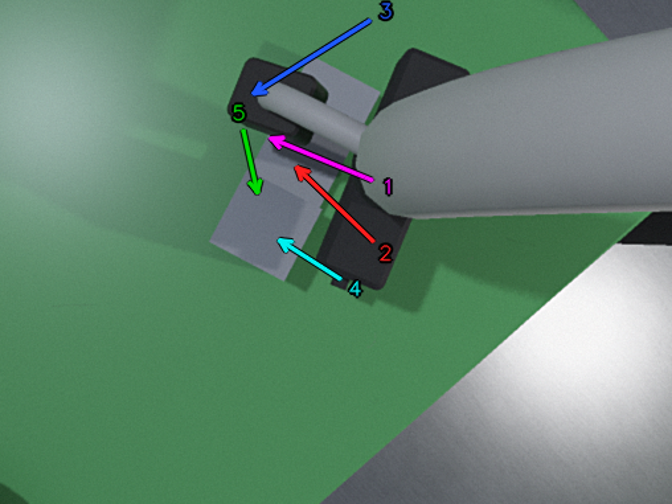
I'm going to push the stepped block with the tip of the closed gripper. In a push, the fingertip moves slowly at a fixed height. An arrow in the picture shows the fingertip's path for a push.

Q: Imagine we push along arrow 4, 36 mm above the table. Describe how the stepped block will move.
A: It slides, and turns clockwise by about 10° (seen from above).
